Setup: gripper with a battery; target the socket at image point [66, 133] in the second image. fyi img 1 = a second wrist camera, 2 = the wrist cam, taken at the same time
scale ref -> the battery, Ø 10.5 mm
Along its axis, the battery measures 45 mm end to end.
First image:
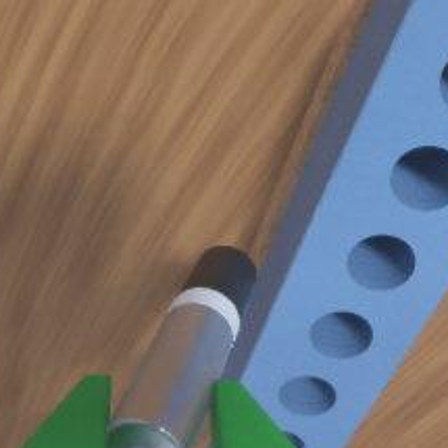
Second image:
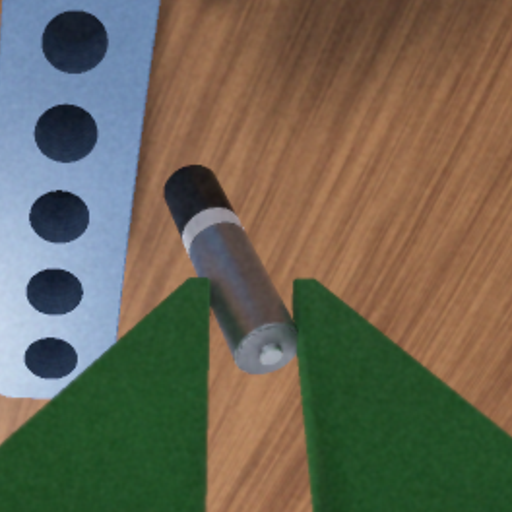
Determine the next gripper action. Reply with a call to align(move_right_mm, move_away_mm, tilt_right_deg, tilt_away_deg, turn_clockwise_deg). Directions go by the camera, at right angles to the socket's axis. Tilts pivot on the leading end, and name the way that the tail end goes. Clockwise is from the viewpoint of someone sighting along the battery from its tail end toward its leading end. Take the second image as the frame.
align(-21.3, -13.2, -7, -7, 0)
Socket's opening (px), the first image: (341, 335)
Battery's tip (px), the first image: (226, 272)
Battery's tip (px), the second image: (190, 187)
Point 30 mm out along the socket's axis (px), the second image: (64, 215)
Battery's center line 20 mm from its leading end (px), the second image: (221, 252)
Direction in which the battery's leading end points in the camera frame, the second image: [-0.31, -0.58, 0.75]
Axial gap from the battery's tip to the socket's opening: 2.4 mm
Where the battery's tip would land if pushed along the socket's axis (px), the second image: (188, 181)
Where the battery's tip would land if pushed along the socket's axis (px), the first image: (227, 264)

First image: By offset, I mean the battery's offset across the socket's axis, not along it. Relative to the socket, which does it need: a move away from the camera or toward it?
away

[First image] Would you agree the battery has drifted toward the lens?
Yes
